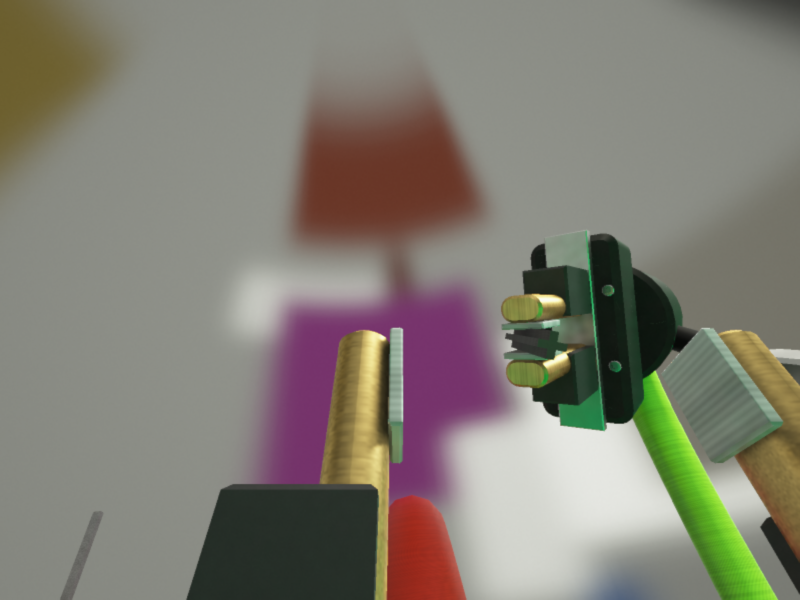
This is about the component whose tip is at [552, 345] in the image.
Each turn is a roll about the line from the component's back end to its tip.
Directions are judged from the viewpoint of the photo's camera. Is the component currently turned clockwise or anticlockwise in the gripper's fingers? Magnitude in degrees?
Clockwise, 14°
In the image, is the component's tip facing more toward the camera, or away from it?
Toward
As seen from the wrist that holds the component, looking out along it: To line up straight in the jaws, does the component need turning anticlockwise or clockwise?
Clockwise
